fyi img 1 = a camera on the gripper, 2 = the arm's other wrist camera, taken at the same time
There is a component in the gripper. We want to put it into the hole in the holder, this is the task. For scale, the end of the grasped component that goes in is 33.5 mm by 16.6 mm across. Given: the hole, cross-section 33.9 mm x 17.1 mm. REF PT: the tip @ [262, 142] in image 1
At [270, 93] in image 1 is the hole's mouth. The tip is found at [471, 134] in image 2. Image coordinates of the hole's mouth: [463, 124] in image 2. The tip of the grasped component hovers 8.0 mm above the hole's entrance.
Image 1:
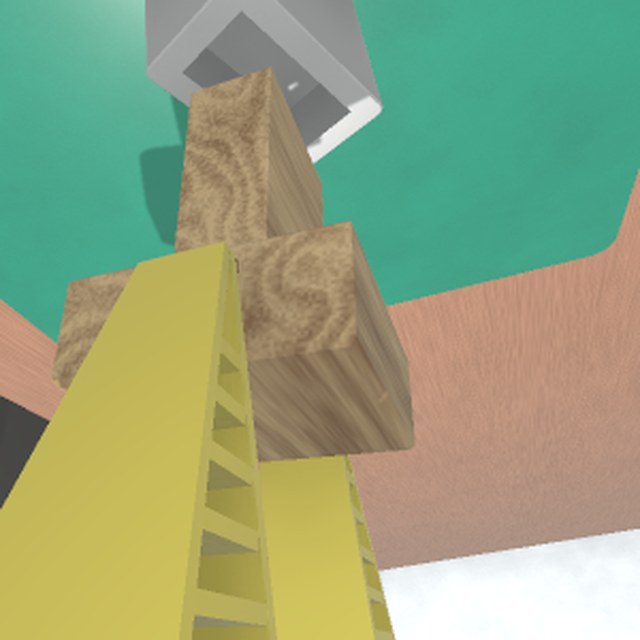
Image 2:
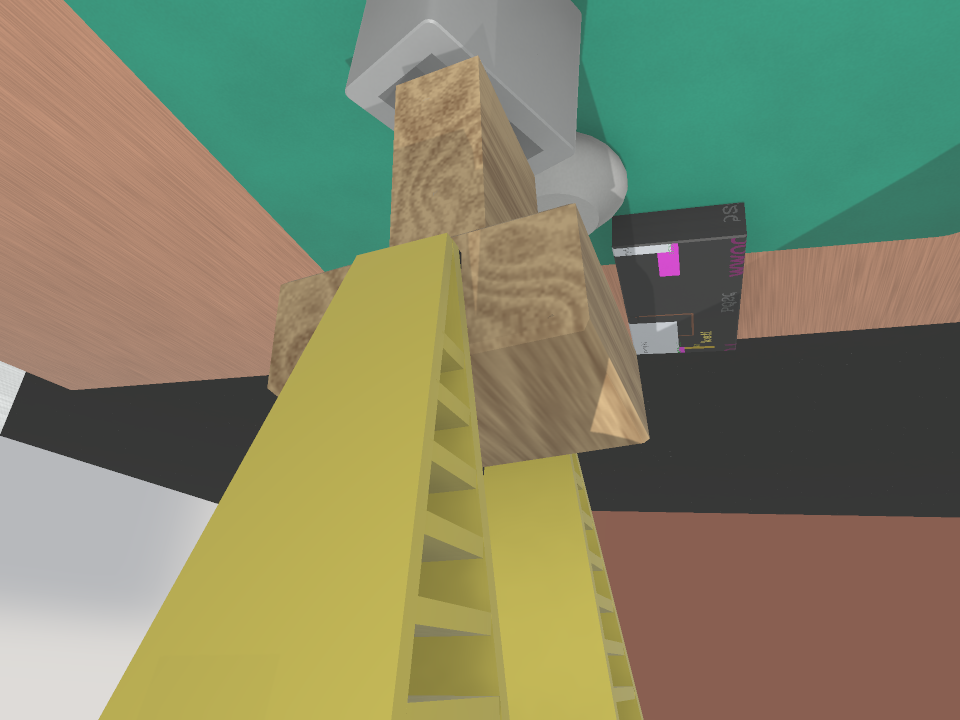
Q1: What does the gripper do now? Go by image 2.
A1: Swing the component's back end 7 degrees left and 4 degrees away from the camera, pivoting on its tip. Twist it 22 degrees counterclockwise, as seen from its back end. Move the component 1.8 mm left and 6.0 mm away from the camera. Then push it straight in.

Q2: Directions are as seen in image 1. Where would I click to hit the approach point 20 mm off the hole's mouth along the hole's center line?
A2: [281, 162]

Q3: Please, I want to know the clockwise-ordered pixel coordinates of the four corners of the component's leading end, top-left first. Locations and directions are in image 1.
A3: [191, 92], [271, 67], [322, 184], [255, 200]

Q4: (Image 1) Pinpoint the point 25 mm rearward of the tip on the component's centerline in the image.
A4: [258, 239]

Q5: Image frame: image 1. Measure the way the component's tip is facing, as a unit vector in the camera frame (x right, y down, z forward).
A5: [0.03, -0.90, 0.43]

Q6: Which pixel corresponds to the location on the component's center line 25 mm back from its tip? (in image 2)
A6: [474, 233]

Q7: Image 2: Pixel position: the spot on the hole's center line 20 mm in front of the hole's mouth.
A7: [453, 199]

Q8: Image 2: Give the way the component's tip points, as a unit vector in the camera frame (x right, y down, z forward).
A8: [-0.03, -0.89, 0.45]

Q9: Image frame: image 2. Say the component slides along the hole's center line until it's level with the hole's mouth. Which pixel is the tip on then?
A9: [475, 105]

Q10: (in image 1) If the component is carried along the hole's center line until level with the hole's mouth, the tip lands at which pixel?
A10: [258, 116]

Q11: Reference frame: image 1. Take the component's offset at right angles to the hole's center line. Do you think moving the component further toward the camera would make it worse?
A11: No
